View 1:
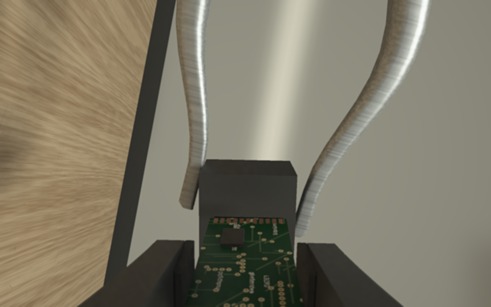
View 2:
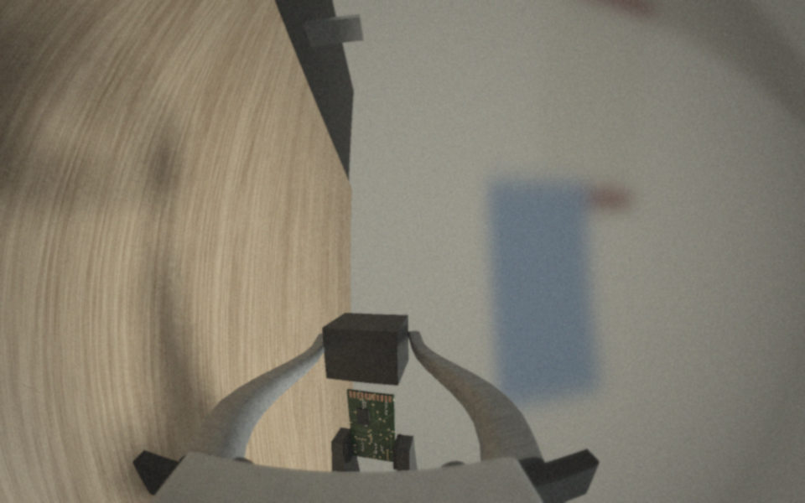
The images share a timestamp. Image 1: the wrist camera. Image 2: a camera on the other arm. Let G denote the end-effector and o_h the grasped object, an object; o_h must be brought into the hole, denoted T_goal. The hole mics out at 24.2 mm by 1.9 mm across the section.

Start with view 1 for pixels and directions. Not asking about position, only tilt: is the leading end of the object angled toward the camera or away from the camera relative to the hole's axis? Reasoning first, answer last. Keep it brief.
If it were straight, the object would be seen about 20° from end-on
It's seen about 23° from end-on
Its tail end leans 23 - 20 = 3° away from the camera, so its leading end points toward the camera
=> toward
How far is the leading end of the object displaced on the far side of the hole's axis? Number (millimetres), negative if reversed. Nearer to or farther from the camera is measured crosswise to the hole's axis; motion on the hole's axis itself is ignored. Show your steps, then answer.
View 1: leading end at (248, 220), hole at (248, 219)
View 2: leading end at (370, 392), hole at (371, 368)
Let g be the gap along the axis, d the offset away from view 1's camera, and s the offset to the right in view 1
s ≈ 0.0 mm
In view 1 it looks 0.2 mm out along the axis: 0.35 g + 0.94 d = 0.2
In view 2 it looks 11.8 mm out along the axis: 0.91 g - 0.39 d + 0.12 s = 11.8
Solving: g = 11.3 mm, d = -4.0 mm
=> -4.0
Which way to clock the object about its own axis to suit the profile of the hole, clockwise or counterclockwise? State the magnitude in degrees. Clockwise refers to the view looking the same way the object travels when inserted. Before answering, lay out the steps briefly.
Across its leading end, its midline runs from (210, 220) to (286, 220)
Matched to the hole, that would run from (210, 219) to (286, 221)
So it's rolled about 1° counterclockwise
=> 1° clockwise
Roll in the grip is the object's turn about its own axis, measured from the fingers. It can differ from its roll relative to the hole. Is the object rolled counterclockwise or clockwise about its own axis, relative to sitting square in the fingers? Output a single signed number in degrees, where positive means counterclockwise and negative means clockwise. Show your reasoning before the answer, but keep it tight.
Across its leading end, its midline runs from (210, 220) to (286, 220)
Square in the fingers, that would run from (210, 219) to (286, 221)
So it's rolled about 1° counterclockwise
=> 1
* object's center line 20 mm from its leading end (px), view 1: (246, 250)
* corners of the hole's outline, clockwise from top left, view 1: (213, 216), (283, 217), (283, 223), (213, 221)
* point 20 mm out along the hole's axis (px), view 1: (248, 243)
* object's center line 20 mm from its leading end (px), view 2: (371, 424)
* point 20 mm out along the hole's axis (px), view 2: (373, 403)
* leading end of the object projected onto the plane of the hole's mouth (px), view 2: (368, 371)
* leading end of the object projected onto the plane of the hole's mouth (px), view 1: (248, 208)
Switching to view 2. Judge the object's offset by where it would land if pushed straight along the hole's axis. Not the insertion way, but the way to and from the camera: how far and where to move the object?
3.8 mm farther from the camera
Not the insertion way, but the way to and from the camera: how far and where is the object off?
3.8 mm too close to the camera
